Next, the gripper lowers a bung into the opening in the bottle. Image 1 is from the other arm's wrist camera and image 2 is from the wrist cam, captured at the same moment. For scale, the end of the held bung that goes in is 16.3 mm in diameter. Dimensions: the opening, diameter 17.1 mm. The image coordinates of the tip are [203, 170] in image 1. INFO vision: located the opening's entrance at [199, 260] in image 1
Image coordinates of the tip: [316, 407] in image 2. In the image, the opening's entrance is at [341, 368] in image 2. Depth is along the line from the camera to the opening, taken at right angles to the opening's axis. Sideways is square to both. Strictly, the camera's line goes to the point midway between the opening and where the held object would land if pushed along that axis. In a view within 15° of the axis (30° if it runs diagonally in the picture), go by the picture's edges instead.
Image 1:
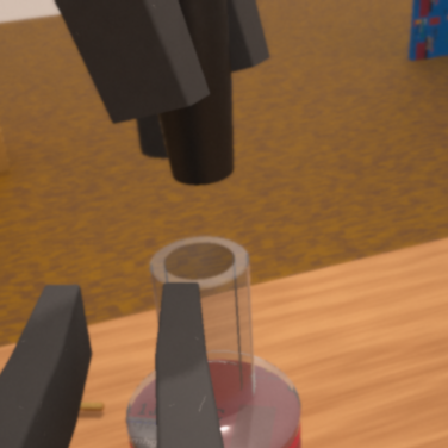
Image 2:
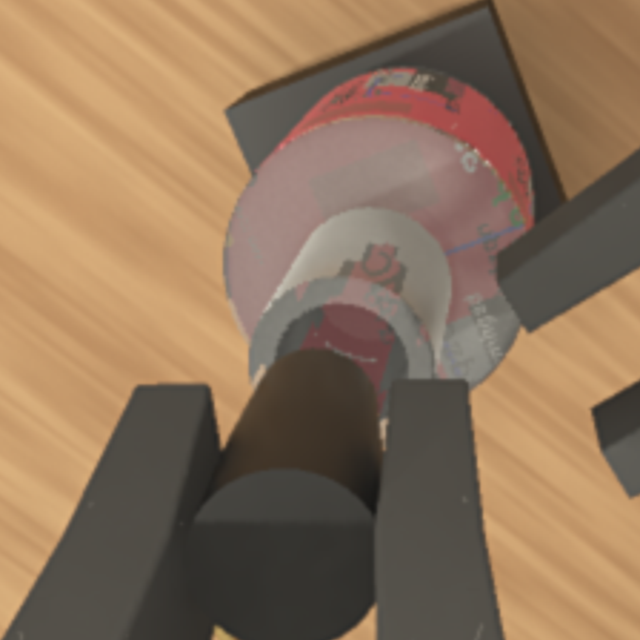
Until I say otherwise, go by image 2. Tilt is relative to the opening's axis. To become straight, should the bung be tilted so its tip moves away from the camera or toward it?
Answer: It should be tilted so its tip moves toward the camera.
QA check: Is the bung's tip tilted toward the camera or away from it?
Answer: The tip is tilted 2° away from the camera.
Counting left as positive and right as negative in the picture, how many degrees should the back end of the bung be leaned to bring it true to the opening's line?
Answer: 4°
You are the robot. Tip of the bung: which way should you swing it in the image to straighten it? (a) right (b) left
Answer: a
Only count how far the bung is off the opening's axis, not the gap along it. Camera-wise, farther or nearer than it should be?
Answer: Nearer
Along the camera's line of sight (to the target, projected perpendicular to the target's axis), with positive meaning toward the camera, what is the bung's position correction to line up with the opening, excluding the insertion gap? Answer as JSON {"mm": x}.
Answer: {"mm": -3.2}
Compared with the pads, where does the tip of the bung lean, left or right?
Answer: left
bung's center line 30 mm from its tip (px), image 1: [185, 31]
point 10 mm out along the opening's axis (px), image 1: [195, 223]
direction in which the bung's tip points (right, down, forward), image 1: [0.10, 0.80, 0.60]
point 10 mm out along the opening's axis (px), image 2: [331, 394]
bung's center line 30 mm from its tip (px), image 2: [294, 516]
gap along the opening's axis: 24.0 mm
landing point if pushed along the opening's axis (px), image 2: [341, 342]
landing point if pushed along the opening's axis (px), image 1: [210, 263]
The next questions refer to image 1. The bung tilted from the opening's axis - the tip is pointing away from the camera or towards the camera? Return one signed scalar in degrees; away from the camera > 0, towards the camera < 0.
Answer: 3
